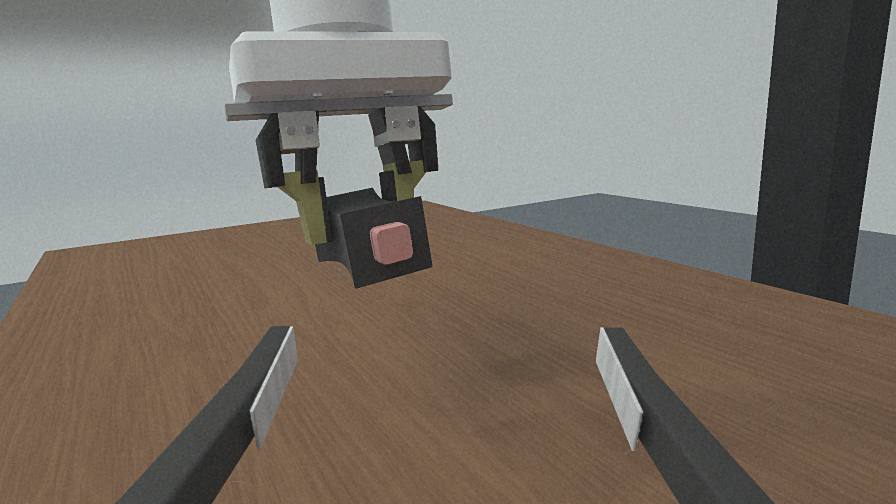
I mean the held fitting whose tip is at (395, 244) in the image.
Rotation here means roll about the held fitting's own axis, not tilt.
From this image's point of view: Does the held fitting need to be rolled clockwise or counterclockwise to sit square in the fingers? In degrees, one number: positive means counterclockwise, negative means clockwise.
-5

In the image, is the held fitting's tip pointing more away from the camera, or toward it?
Toward

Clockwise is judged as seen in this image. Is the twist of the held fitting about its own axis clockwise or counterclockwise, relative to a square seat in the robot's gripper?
Counterclockwise
